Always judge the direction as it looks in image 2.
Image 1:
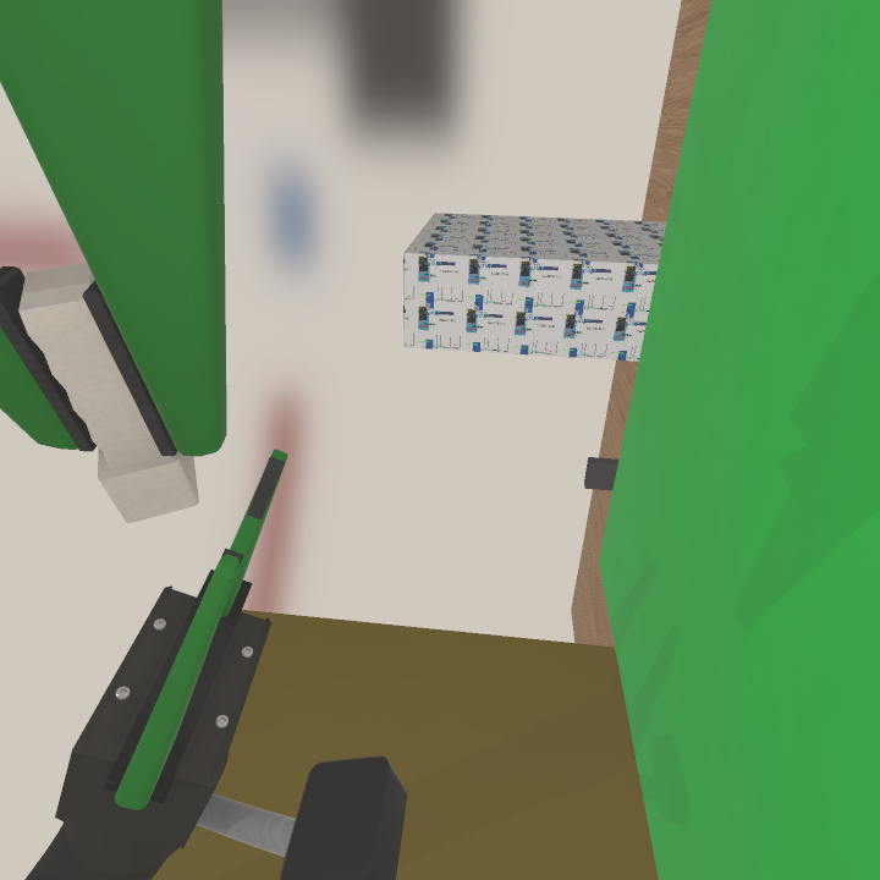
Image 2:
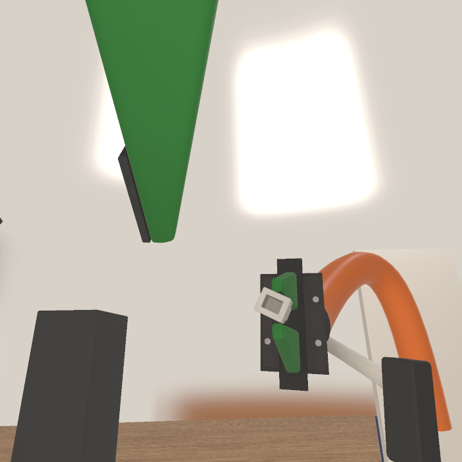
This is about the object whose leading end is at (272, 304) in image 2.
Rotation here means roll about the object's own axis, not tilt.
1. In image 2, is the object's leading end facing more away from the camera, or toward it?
toward

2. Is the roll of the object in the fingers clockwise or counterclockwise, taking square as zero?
clockwise

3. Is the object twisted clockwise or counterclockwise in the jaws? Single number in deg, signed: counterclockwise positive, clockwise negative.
-25
